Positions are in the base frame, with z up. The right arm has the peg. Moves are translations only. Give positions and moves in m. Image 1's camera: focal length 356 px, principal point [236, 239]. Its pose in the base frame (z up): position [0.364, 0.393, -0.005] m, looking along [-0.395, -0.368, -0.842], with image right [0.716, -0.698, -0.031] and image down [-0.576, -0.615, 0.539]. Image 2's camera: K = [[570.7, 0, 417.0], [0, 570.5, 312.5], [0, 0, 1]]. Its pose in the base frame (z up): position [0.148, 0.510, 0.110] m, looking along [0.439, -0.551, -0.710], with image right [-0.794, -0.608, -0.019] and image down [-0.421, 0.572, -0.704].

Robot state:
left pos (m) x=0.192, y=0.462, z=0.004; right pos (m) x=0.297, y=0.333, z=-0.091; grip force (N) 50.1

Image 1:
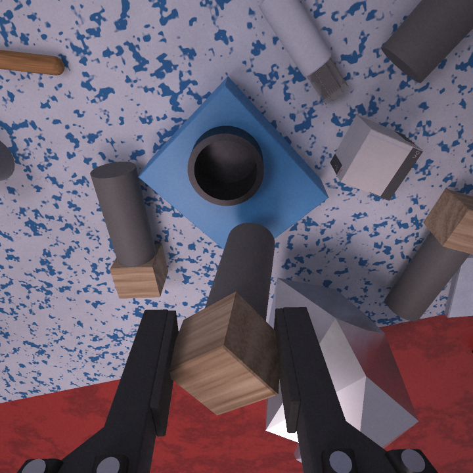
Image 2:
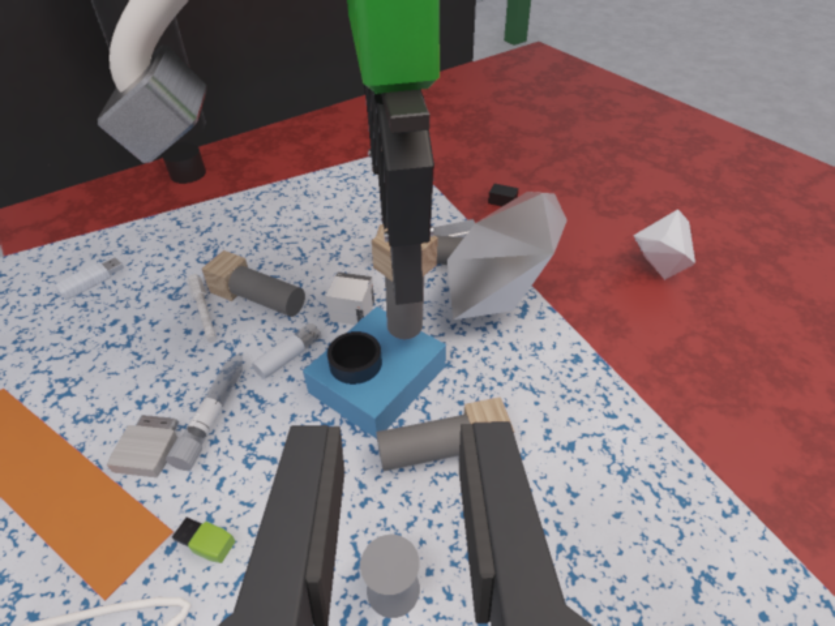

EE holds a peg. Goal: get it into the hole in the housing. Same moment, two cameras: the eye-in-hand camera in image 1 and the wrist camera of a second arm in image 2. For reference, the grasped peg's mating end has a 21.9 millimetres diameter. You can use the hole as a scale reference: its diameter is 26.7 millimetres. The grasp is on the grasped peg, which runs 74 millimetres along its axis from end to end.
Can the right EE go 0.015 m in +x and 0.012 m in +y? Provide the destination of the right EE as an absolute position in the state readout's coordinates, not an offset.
x=0.312, y=0.345, z=-0.091
